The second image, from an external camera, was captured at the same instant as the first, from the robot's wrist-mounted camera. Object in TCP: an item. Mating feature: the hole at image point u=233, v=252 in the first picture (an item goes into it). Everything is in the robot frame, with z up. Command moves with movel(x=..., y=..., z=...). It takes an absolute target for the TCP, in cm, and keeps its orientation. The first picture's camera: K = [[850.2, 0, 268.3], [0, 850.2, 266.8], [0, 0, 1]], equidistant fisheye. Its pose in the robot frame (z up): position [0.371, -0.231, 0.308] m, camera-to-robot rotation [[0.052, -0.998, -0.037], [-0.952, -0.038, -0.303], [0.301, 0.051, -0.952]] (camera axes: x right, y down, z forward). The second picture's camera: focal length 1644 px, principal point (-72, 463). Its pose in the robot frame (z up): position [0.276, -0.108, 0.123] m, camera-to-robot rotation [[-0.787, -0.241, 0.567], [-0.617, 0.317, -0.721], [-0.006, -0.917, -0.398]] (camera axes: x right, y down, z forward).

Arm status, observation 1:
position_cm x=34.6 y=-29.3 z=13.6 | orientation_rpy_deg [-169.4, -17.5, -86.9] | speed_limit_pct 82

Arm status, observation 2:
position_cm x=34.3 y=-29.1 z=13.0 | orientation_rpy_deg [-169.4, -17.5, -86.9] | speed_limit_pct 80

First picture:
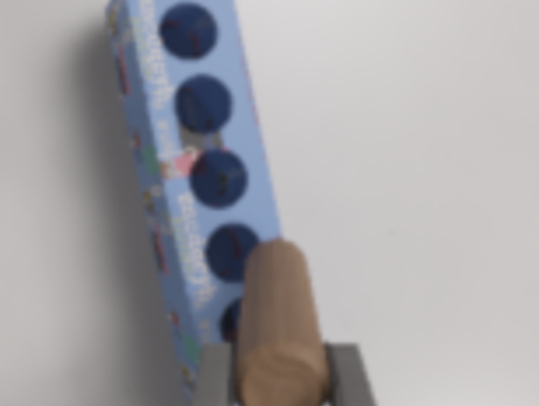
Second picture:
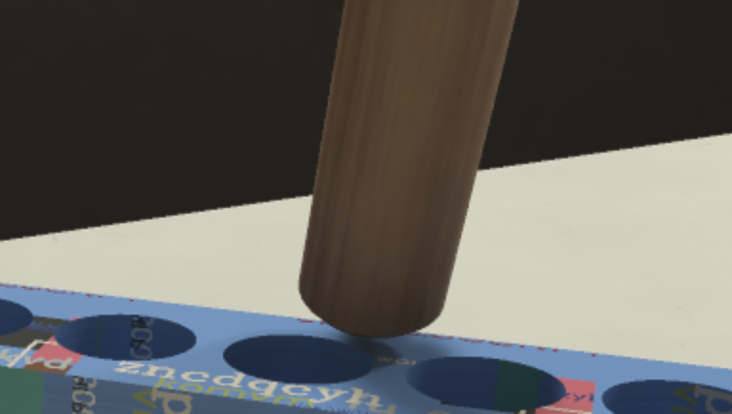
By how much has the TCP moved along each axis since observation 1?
x=-0.3 y=0.2 z=-0.6

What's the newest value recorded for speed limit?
80%

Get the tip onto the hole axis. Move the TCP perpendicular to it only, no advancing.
movel(x=34.7, y=-27.8, z=13.0)

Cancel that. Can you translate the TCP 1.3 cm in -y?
movel(x=34.3, y=-30.4, z=13.0)
